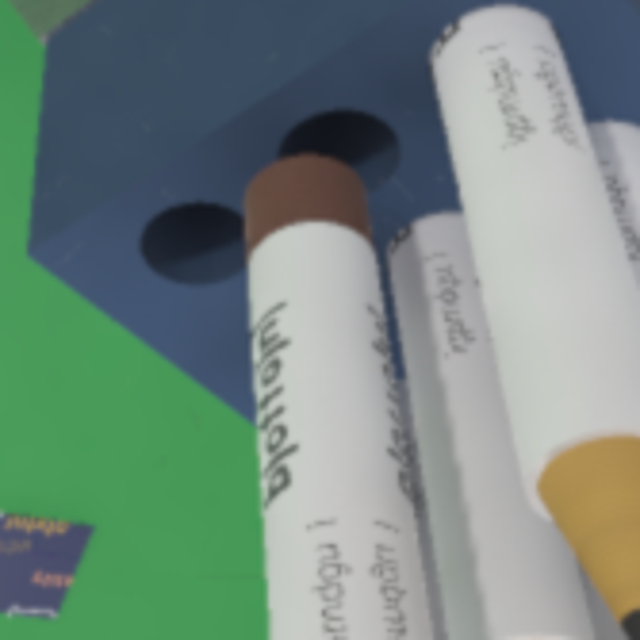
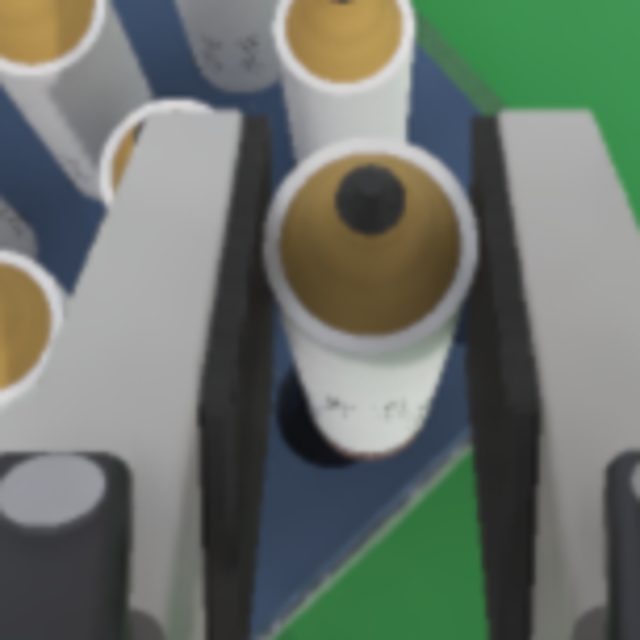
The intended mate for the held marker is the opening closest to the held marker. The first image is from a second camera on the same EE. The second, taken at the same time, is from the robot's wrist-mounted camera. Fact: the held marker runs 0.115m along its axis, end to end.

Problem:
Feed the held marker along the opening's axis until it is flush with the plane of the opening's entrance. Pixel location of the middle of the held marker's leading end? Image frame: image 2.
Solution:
(369, 403)
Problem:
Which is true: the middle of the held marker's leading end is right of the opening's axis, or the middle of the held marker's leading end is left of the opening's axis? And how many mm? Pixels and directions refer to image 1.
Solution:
Left, 4.4 mm
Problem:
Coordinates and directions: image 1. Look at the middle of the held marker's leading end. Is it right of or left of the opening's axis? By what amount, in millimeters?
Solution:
Left, 4.4 mm
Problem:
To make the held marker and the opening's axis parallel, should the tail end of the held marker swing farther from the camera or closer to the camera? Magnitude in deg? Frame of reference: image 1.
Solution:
0°
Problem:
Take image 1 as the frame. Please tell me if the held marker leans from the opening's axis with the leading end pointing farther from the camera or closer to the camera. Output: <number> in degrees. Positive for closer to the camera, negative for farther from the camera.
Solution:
0
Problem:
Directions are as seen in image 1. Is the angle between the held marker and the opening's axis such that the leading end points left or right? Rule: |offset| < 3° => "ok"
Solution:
ok
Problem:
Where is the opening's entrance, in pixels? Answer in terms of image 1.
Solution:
(338, 157)
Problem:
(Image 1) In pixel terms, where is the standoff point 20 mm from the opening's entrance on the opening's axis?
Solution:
(355, 283)
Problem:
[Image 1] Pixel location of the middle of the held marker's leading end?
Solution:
(304, 195)
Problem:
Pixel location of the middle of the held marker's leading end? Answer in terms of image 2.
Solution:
(369, 398)
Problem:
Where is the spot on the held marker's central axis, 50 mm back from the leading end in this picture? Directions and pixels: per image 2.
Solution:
(370, 341)
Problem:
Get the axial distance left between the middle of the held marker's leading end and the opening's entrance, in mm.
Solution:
6.1 mm
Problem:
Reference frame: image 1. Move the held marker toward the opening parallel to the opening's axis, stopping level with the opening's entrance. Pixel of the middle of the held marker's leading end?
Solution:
(300, 158)
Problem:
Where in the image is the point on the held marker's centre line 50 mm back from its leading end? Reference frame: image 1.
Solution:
(345, 584)
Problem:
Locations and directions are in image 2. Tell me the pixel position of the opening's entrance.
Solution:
(333, 406)
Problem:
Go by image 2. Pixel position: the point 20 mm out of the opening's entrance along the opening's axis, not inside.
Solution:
(329, 388)
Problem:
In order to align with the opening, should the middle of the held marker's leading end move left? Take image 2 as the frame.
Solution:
Yes
